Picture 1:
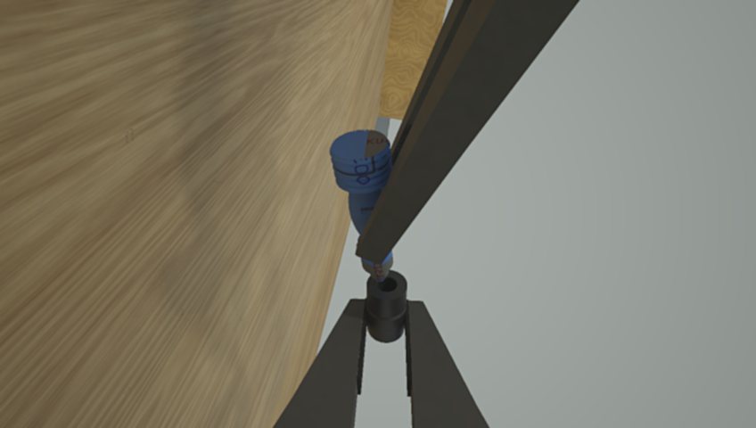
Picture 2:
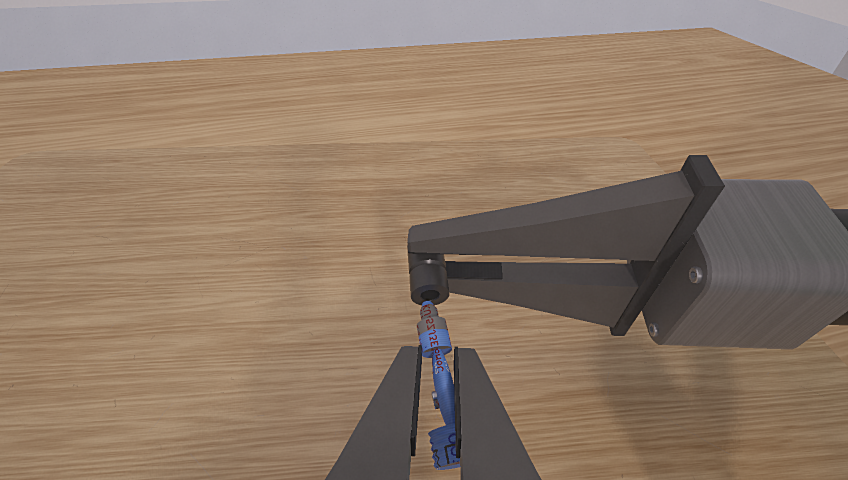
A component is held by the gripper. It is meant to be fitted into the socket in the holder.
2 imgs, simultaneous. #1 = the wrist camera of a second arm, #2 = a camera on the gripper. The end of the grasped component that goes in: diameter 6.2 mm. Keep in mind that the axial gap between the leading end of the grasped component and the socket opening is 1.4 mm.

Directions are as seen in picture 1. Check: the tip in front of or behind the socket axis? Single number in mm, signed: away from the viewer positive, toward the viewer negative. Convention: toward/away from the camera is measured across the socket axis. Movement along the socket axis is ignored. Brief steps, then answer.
Picture 1: tip at (379, 277), socket at (386, 284)
Picture 2: tip at (426, 302), socket at (430, 295)
Let g be the gap along the axis, d the offset away from picture 1's camera, and s the offset to the right in picture 1
s ≈ -2.3 mm
In picture 1 it looks 1.9 mm out along the axis: 0.69 g + 0.73 d + 0.01 s = 1.9
In picture 2 it looks -1.4 mm across the axis (right is positive): -1.0 d + 0.01 s = -1.4
Solving: g = 1.3 mm, d = 1.4 mm
Answer: 1.4

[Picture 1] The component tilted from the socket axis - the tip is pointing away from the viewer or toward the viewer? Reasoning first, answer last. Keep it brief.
If it were straight, the component would be seen about 44° from end-on
It's seen about 39° from end-on
Its tail end leans 44 - 39 = 5° toward the viewer, so its tip points away from the viewer
Answer: Away

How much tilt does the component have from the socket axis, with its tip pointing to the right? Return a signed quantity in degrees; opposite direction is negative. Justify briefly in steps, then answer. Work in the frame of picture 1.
Tip at (379, 277)
50 mm back along its center line: (359, 147)
If it were straight, that would be at (381, 138)
The difference has a component of 20.4 px to the left
At about 4.01 px/mm, that's 20.4 / 4.01 = 5.1 mm
Its tail end leans asin(5.1 / 50) = 6° that way, so its tip points to the right
Answer: 6
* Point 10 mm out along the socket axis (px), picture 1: (387, 261)
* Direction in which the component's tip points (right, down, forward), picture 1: [0.10, 0.75, 0.66]
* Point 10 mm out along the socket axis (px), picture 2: (432, 320)
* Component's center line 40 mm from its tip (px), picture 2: (451, 422)
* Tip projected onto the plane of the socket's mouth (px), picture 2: (426, 299)
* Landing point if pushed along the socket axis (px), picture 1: (379, 280)

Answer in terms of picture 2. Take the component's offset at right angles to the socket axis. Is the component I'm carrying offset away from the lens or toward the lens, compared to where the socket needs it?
It's offset away from the lens.

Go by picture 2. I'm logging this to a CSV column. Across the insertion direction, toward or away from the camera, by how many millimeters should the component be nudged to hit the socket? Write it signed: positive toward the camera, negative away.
2.3
